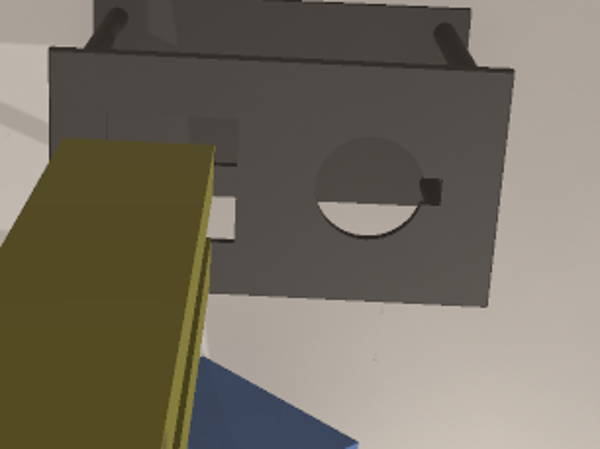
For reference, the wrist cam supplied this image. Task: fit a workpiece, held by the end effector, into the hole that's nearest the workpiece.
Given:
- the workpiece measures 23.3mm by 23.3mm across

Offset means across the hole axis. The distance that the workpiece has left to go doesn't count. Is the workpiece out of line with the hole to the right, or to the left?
left

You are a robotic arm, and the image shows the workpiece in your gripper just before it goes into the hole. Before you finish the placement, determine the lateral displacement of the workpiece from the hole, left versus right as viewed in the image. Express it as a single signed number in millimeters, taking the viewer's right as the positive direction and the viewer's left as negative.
-3.8 mm

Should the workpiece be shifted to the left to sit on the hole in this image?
No

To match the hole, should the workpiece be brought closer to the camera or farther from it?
Farther

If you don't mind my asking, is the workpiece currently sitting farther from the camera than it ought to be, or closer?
closer
